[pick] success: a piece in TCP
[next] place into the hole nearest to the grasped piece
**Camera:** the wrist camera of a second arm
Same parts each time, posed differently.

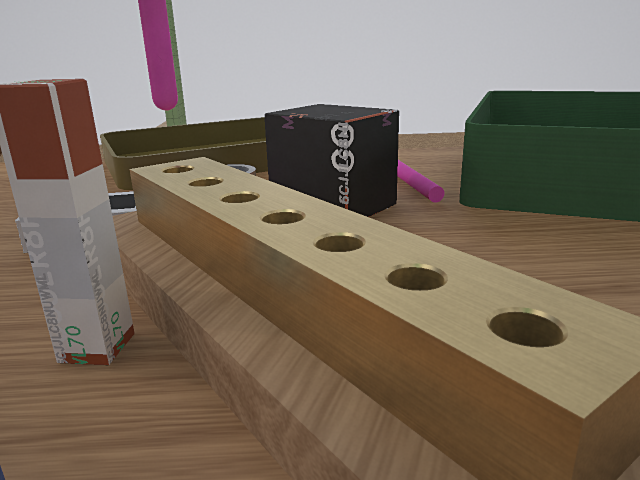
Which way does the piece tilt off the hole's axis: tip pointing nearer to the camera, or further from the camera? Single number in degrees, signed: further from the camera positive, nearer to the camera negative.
0.1

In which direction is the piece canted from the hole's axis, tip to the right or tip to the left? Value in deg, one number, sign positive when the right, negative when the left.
0.0

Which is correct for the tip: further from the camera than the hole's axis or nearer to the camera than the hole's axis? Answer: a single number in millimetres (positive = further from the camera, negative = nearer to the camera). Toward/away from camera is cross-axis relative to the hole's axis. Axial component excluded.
0.5

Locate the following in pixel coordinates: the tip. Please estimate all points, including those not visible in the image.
[166, 110]

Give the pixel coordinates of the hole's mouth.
[177, 169]

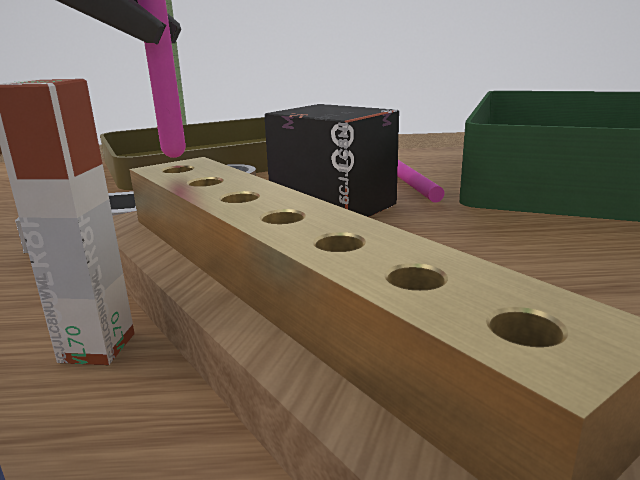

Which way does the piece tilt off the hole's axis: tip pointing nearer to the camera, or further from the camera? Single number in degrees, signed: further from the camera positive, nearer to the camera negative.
1.2

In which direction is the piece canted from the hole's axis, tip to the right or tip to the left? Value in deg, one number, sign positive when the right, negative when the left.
0.7

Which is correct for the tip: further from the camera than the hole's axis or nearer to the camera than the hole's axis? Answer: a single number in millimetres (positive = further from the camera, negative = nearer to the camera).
0.2

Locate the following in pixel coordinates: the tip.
[174, 157]

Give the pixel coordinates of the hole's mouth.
[177, 169]

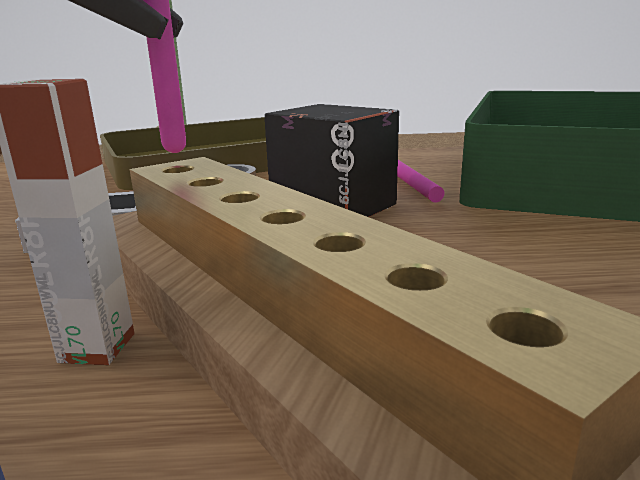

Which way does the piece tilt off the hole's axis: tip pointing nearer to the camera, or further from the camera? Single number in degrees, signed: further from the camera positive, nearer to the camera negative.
0.0

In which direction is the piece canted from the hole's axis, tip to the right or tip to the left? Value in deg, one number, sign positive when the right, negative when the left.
0.0

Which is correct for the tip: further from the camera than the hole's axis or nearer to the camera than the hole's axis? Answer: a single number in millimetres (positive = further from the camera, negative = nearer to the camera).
0.0

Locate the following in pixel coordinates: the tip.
[175, 152]

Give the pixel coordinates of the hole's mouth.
[177, 169]

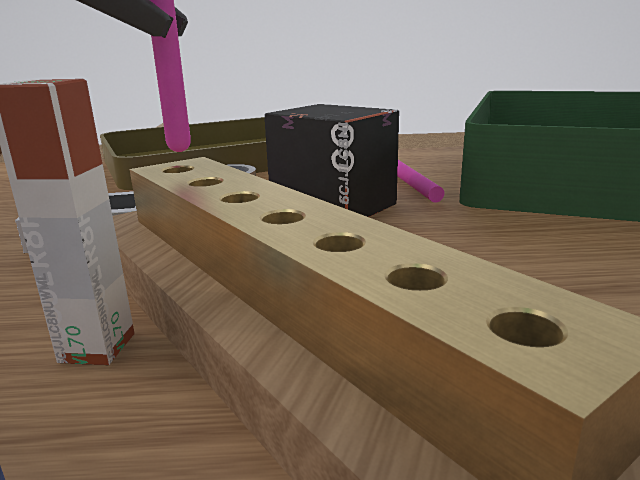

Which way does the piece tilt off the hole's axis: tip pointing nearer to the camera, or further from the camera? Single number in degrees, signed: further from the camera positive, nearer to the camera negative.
0.0

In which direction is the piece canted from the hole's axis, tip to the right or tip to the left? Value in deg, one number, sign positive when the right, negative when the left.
0.0

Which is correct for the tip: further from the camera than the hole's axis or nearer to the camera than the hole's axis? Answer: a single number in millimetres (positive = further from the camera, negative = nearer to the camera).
-0.7

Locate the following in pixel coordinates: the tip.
[179, 151]

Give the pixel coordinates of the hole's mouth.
[177, 169]

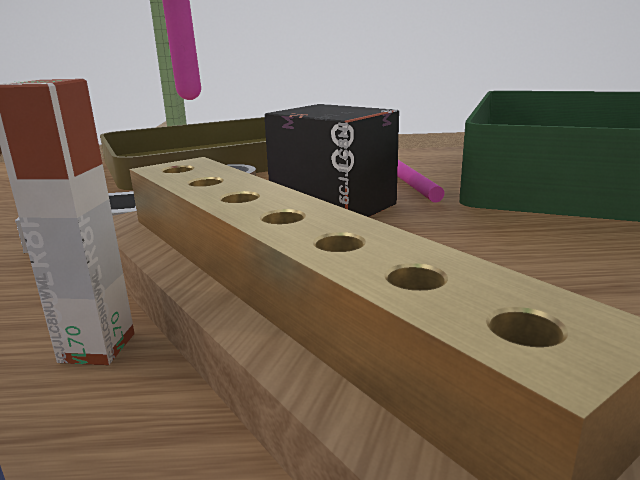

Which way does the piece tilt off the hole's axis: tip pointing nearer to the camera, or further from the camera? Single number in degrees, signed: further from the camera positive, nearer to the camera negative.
0.4

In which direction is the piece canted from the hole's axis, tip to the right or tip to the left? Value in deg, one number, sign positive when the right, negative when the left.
1.5

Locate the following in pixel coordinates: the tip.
[190, 99]

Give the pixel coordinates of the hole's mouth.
[177, 169]

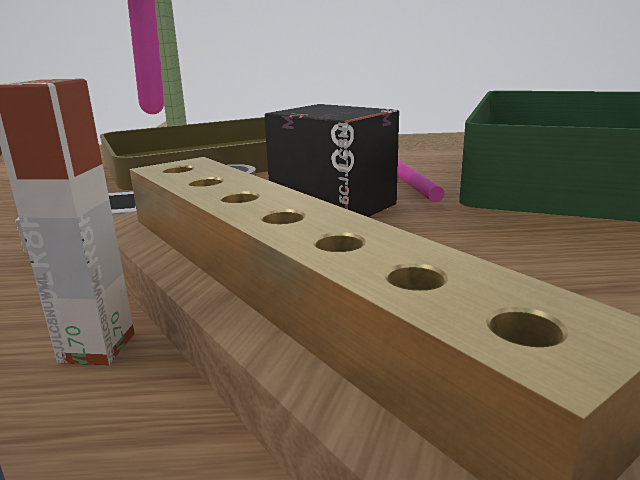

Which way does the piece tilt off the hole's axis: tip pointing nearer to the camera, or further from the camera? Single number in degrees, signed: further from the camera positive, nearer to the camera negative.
1.5

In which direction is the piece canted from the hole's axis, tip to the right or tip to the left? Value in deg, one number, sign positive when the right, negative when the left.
-2.6

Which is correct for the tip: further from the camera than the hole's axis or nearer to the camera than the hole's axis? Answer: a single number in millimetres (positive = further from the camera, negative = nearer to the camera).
4.0

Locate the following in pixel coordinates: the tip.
[152, 114]

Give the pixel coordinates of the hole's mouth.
[177, 169]

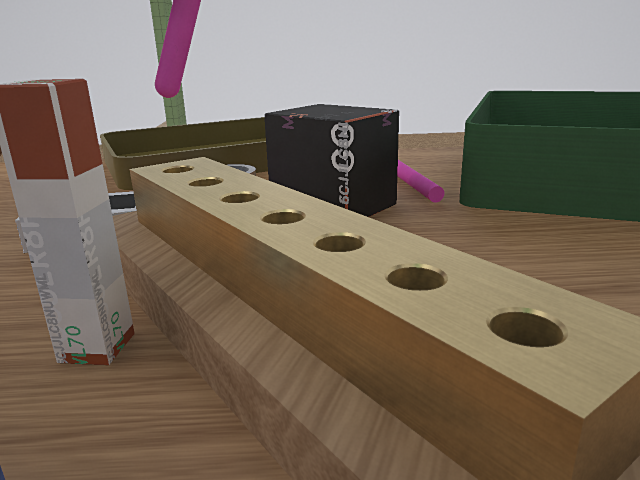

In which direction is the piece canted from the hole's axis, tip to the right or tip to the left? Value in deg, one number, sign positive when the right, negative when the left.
-20.5

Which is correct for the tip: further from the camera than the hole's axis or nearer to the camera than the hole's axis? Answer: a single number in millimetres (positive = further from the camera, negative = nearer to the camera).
5.2

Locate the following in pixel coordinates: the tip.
[164, 97]

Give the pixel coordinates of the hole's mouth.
[177, 169]

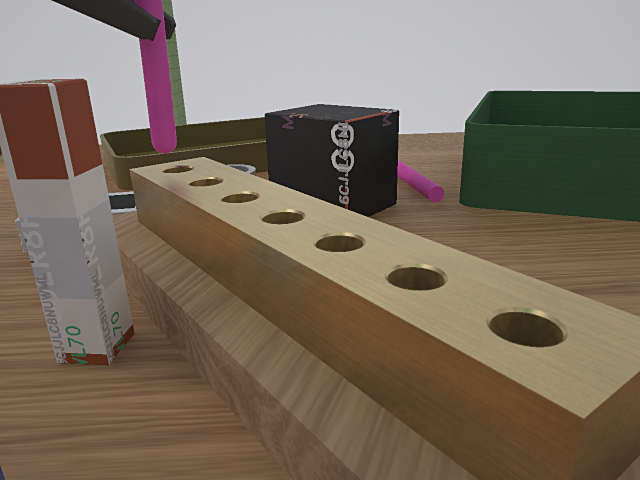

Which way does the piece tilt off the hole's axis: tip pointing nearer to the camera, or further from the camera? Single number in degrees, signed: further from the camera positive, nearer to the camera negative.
1.4

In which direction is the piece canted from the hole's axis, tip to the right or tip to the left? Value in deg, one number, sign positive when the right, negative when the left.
-1.5

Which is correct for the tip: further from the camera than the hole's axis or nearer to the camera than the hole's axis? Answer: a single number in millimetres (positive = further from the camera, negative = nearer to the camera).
1.8

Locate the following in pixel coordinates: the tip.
[165, 153]

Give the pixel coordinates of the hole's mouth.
[177, 169]
